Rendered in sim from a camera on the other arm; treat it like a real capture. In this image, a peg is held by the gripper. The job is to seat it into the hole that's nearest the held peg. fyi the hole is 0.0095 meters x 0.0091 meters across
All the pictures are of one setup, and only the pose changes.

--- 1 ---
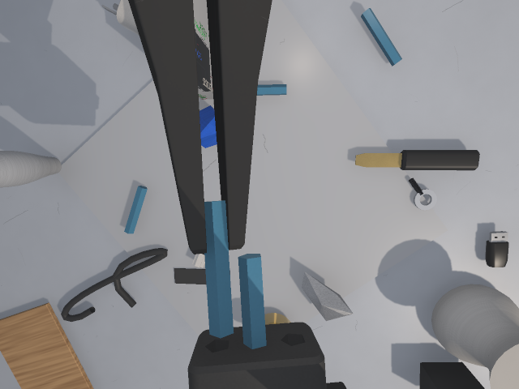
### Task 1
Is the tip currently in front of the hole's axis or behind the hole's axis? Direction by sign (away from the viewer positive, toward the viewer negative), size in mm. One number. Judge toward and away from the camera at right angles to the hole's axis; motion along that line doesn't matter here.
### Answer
-0.4
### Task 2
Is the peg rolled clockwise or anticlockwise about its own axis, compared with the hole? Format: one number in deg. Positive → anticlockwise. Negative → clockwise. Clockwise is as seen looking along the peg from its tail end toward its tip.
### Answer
15

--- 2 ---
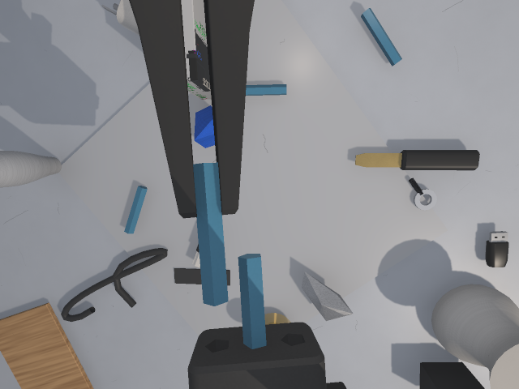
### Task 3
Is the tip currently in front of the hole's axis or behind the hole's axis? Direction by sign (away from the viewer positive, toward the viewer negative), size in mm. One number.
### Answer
-4.4
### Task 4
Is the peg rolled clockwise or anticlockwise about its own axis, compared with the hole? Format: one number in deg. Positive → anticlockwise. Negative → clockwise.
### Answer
16

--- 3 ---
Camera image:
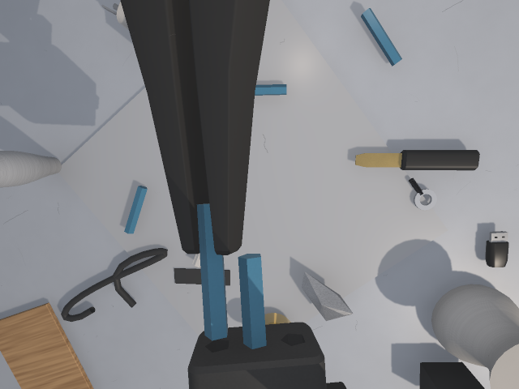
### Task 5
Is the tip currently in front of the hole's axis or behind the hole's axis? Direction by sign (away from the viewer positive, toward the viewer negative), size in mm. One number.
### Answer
0.1
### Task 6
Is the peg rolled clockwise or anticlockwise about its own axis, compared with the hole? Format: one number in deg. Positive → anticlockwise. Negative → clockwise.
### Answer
0

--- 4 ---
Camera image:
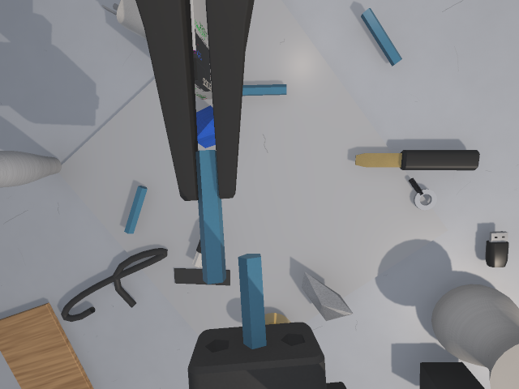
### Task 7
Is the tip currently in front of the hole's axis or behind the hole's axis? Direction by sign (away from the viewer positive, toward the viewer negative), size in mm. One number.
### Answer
2.0
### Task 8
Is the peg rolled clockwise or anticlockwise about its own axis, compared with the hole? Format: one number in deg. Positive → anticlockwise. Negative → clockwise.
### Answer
-9

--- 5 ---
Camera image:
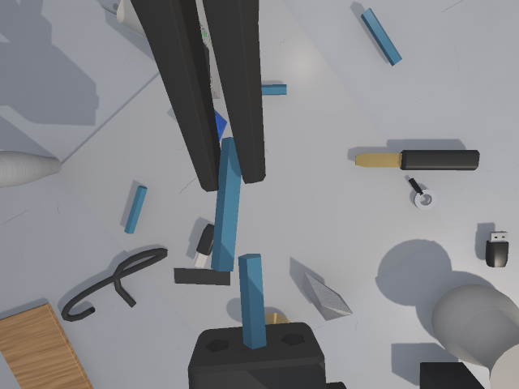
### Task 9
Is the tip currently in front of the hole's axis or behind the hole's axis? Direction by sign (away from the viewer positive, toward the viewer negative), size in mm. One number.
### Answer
1.0
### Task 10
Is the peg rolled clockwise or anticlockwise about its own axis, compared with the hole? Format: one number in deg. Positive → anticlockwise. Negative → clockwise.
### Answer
2

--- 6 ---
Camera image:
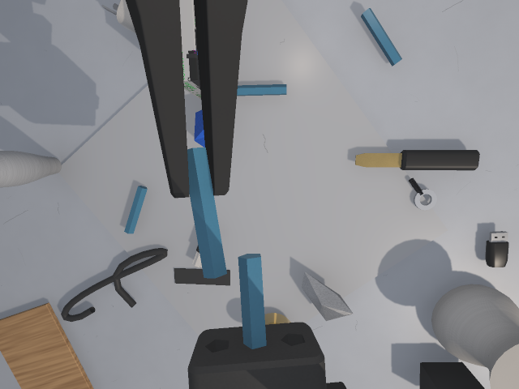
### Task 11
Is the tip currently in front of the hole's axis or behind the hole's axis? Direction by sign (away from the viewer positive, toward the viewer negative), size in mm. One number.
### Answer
4.3
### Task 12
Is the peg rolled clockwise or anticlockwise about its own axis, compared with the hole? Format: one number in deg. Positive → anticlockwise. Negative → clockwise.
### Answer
20

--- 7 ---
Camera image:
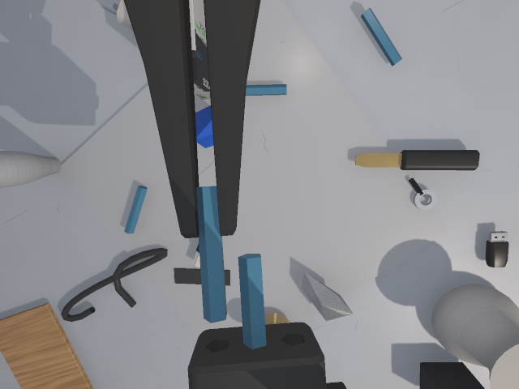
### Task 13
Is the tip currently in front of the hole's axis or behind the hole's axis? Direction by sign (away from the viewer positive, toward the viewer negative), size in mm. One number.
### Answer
0.0
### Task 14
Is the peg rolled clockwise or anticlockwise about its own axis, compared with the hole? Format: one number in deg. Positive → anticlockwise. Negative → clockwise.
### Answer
0

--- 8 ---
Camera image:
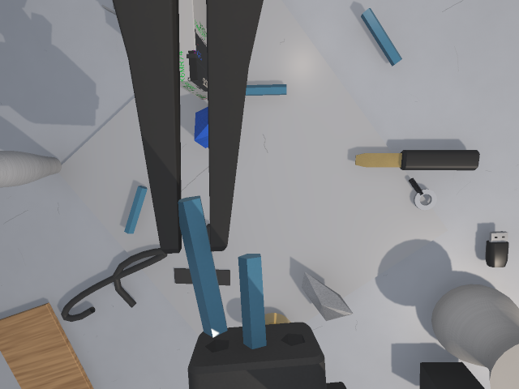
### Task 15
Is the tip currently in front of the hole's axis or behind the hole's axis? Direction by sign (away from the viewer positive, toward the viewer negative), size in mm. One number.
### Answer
-2.6
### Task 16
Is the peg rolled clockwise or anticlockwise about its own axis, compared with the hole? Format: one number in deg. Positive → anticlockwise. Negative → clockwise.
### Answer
7
